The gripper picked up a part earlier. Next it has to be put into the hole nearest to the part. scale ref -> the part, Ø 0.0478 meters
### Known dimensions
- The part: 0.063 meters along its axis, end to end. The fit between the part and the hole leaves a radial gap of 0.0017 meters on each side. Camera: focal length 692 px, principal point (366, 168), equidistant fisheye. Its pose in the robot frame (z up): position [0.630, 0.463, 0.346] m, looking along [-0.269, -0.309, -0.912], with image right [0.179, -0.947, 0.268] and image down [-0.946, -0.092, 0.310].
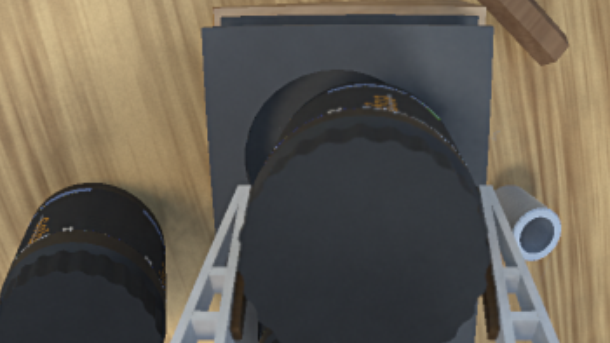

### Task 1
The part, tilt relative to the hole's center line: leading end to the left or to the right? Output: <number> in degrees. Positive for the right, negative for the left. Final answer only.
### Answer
0
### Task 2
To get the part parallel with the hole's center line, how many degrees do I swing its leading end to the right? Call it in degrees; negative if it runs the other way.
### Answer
0
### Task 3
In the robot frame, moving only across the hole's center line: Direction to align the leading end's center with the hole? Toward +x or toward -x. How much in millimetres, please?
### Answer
1 mm -x
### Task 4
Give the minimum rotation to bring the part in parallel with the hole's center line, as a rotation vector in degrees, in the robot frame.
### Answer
[1, -3, 1]
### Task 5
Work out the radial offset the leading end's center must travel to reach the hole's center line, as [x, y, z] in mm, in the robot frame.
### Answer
[-1.2, 7.2, -2.0]
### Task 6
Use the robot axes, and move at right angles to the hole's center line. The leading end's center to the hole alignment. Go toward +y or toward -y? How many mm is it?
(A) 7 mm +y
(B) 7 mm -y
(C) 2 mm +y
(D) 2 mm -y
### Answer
A
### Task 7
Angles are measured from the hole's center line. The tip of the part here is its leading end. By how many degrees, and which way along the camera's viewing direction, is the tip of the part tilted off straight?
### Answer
4° away from the camera
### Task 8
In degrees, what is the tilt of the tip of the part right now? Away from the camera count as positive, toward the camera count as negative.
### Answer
+4°
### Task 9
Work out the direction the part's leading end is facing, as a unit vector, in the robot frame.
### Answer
[-0.01, -0.28, -0.96]
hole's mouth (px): (337, 162)
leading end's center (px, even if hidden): (365, 169)
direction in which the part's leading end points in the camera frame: [0.00, -0.26, 0.97]
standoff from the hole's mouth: 6 mm
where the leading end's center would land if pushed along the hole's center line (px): (365, 162)
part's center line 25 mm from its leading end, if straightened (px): (365, 205)
